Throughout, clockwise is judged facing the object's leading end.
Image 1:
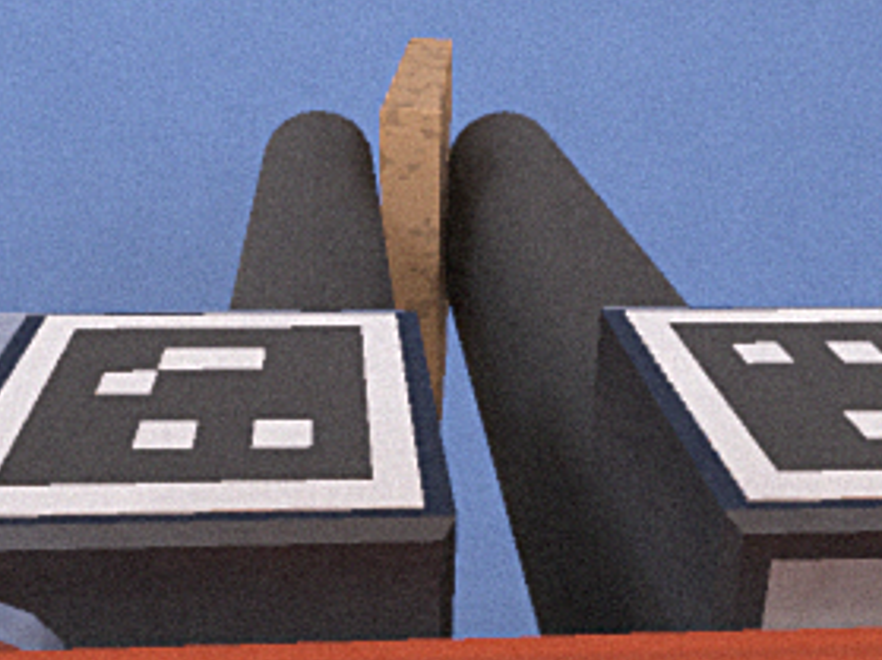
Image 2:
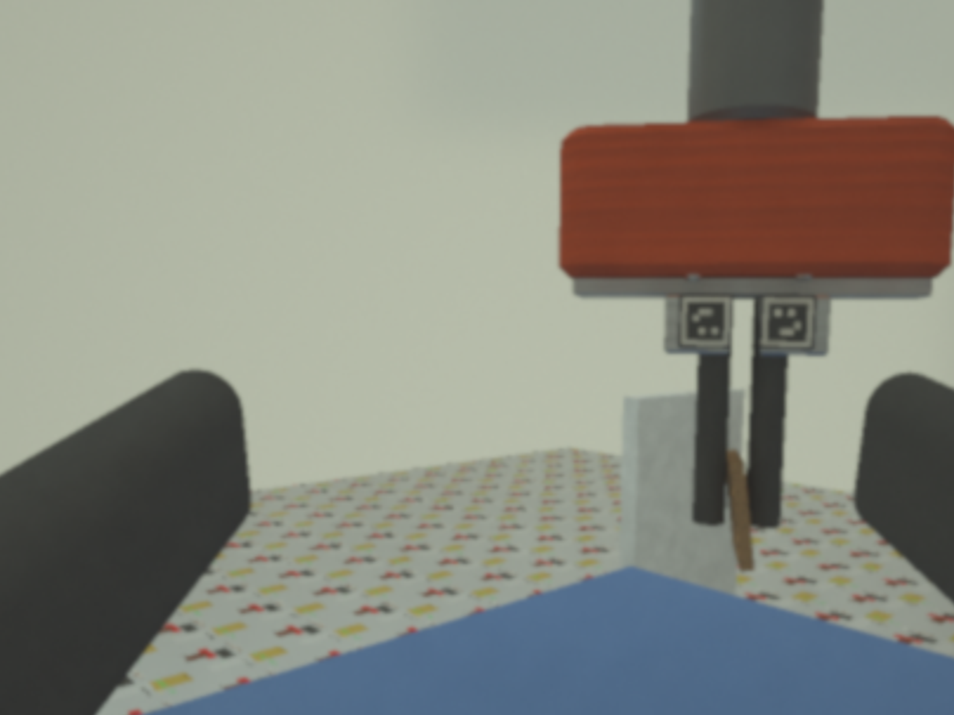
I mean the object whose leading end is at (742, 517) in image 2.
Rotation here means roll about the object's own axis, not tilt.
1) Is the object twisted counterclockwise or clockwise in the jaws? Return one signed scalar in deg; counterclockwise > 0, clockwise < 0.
8

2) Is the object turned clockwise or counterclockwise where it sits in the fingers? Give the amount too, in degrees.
8° counterclockwise
